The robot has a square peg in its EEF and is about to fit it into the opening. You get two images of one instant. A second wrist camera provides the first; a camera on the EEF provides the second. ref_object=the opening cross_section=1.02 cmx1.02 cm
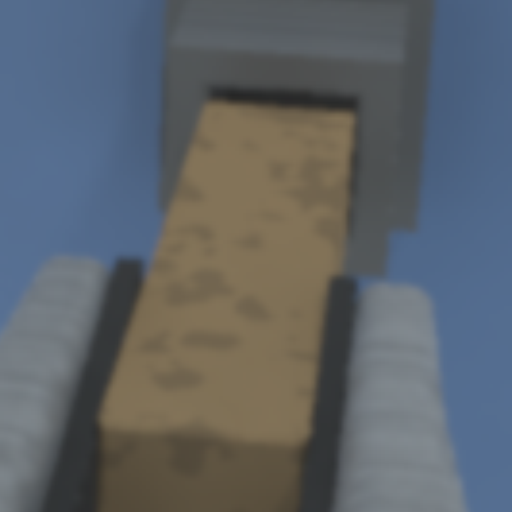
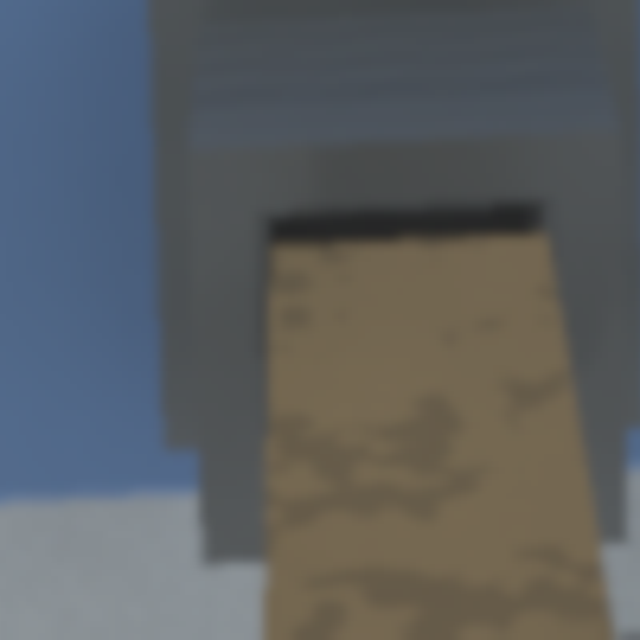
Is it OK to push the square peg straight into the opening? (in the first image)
Yes. It's lined up and straight, so push it straight in.
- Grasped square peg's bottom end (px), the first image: [276, 175]
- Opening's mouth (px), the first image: [279, 163]
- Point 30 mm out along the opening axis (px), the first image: [233, 365]
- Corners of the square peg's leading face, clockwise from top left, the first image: [206, 100], [354, 112], [344, 249], [200, 237]
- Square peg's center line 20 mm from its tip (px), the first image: [247, 303]
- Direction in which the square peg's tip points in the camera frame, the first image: [0.11, -0.34, 0.93]
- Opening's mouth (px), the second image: [410, 348]
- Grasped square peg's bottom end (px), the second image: [412, 370]
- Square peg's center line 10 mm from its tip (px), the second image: [422, 506]
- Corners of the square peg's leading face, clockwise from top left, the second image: [271, 244], [546, 231], [552, 495], [279, 509]
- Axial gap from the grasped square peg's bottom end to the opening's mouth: 2.0 mm
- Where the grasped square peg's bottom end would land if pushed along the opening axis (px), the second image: [411, 346]
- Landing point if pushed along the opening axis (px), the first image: [278, 164]
